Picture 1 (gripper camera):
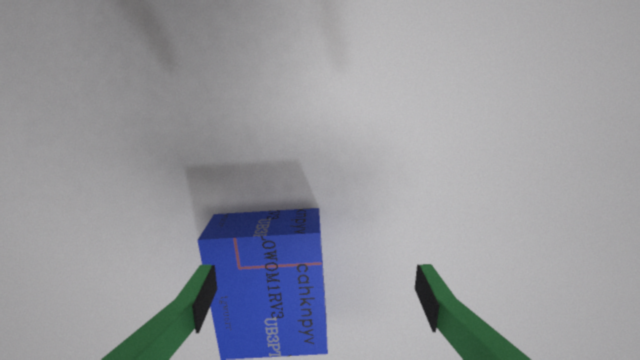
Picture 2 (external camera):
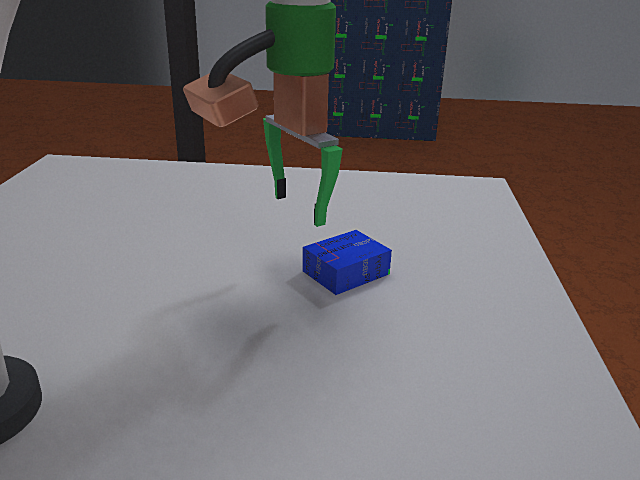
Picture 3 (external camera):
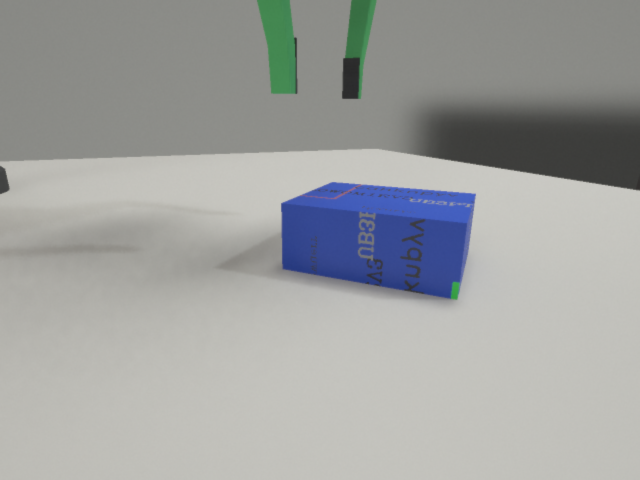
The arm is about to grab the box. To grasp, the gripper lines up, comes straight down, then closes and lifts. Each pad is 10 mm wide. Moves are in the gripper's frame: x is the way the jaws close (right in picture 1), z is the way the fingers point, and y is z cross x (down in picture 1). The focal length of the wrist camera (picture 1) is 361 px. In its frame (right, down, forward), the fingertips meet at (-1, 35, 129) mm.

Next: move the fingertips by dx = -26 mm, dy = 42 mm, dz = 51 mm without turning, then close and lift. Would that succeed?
Yes
